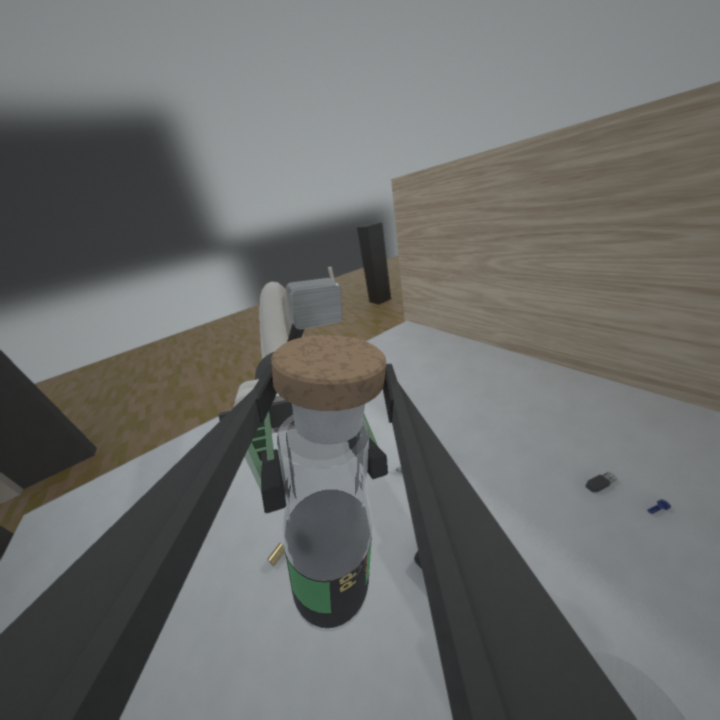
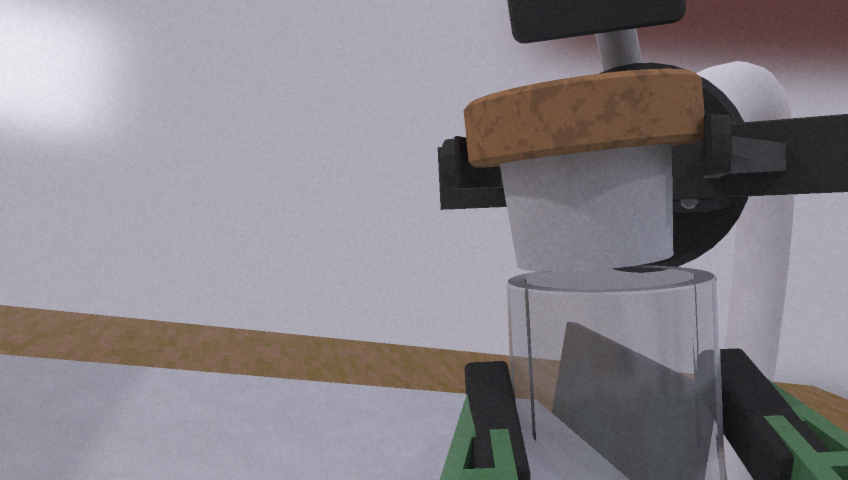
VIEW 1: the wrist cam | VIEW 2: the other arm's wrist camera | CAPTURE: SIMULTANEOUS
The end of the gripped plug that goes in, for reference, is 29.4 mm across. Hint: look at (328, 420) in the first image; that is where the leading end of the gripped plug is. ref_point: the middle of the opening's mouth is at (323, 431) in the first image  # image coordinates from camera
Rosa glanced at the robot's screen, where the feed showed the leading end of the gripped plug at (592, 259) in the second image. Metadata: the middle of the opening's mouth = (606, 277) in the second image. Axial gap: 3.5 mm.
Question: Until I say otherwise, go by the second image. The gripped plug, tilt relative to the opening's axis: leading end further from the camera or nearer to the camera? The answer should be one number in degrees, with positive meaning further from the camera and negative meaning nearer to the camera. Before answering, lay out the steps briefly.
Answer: If it were straight, the gripped plug would be seen about 84° from end-on
It's seen about 83° from end-on
Its tail end leans 84 - 83 = 1° nearer to the camera, so its leading end points further from the camera
So: 1
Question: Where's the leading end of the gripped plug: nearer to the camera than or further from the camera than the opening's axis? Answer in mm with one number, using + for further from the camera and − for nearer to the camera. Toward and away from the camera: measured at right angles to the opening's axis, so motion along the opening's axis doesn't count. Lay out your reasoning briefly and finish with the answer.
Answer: The second image: leading end at (592, 259), opening at (606, 277)
The first image: leading end at (328, 420), opening at (323, 431)
Let g be the gap along the axis, d the offset away from the second image's camera, and s the offset to the right in the second image
s ≈ -2.3 mm
In the second image it looks 3.2 mm out along the axis: 0.99 g + 0.13 d = 3.2
In the first image it looks 4.0 mm out along the axis: 0.75 g - 0.66 d = 4.0
Solving: g = 3.5 mm, d = -2.1 mm
So: -2.1
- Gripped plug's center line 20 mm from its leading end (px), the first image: (329, 378)
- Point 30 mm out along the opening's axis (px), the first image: (320, 366)
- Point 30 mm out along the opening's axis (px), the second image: (599, 113)
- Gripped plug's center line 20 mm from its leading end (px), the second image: (582, 149)
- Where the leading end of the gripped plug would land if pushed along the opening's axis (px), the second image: (593, 278)
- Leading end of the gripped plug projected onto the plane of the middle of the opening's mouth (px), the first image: (329, 427)
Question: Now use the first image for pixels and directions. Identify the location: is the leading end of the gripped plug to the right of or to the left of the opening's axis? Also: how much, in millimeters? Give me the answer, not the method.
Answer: 2.3 mm right
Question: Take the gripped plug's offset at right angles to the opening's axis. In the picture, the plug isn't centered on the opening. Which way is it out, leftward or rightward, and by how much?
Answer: Rightward, 2.3 mm
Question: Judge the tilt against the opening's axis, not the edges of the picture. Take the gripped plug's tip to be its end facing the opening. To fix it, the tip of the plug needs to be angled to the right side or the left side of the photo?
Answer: It needs to be angled to the right side.
